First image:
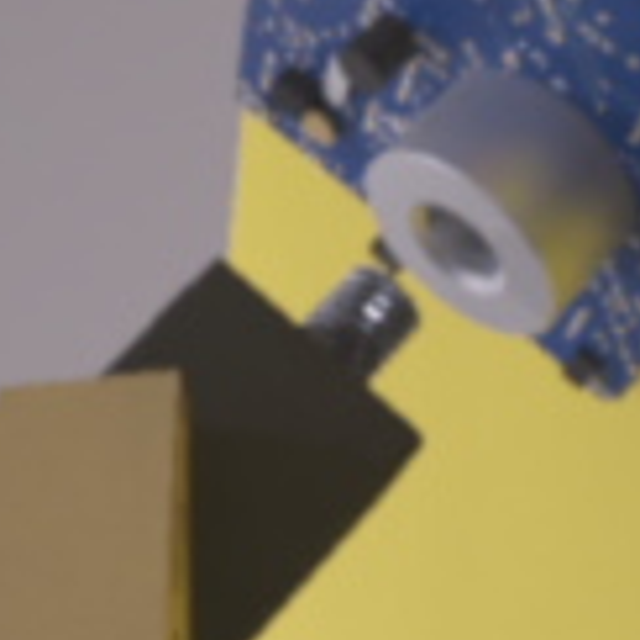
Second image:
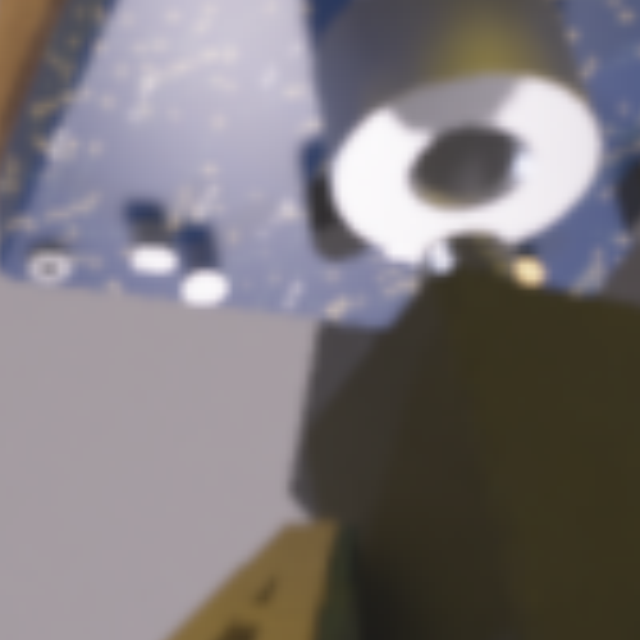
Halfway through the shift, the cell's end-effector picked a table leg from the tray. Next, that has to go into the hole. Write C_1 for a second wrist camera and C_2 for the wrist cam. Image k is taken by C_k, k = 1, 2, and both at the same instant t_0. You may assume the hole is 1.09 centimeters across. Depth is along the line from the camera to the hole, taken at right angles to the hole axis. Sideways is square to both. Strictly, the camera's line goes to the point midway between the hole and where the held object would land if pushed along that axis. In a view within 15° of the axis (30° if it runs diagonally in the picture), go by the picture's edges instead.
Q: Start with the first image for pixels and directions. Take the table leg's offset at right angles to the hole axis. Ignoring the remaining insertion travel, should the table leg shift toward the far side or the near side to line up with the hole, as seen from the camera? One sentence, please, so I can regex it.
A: It should shift toward the far side.
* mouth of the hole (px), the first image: (456, 248)
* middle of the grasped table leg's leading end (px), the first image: (388, 296)
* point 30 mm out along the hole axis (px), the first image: (276, 438)
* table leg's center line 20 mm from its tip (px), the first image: (264, 427)
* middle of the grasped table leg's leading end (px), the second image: (463, 258)
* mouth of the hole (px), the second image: (469, 169)
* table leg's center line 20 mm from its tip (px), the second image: (507, 432)
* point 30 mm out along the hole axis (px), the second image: (535, 420)
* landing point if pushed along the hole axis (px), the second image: (441, 174)
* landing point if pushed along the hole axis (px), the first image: (451, 231)
